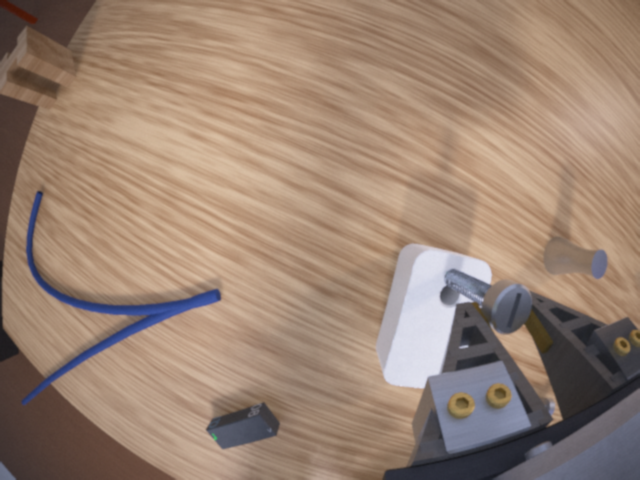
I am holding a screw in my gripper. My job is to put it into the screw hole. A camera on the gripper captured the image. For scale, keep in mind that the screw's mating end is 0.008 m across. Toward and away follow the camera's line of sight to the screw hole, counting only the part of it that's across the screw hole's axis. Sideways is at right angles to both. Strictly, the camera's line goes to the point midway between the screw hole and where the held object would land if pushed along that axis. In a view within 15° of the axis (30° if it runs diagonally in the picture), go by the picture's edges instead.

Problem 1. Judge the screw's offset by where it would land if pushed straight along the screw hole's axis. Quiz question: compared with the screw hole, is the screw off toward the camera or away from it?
Toward it

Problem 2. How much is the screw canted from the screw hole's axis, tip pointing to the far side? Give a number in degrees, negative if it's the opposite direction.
-4
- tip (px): (452, 277)
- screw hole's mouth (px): (450, 295)
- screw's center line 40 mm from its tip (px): (509, 308)
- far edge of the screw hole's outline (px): (458, 300)
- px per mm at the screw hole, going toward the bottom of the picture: 2.4
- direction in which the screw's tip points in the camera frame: [-0.01, -0.10, 0.99]

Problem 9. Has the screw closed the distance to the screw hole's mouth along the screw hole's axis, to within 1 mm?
yes
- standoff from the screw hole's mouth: 0.9 mm
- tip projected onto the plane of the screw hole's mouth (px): (451, 277)
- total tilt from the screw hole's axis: 4°
